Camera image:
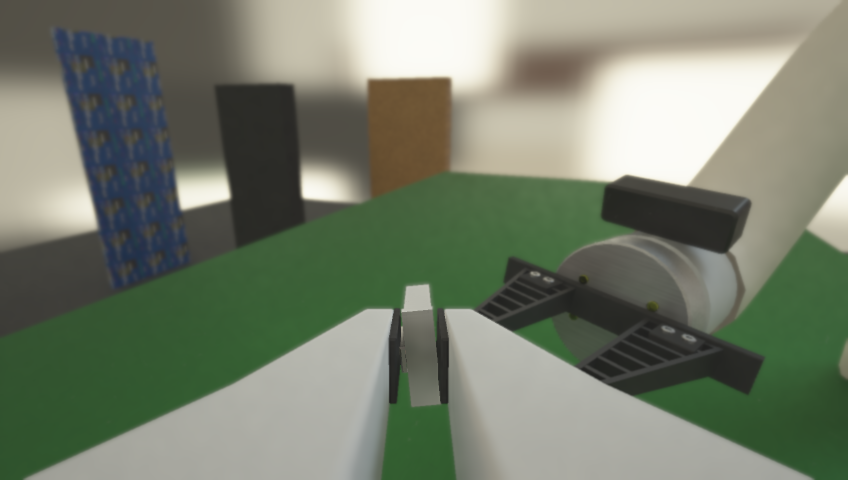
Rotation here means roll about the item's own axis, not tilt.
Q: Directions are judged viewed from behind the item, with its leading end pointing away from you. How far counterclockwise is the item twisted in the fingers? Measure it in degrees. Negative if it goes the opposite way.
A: 5.6
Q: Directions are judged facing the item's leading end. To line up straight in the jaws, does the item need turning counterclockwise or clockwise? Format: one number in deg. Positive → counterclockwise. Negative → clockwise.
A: 5.6
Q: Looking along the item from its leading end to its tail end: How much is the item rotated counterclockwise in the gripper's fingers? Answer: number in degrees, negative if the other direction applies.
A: -5.6
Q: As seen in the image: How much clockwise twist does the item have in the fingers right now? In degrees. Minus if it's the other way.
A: -5.6
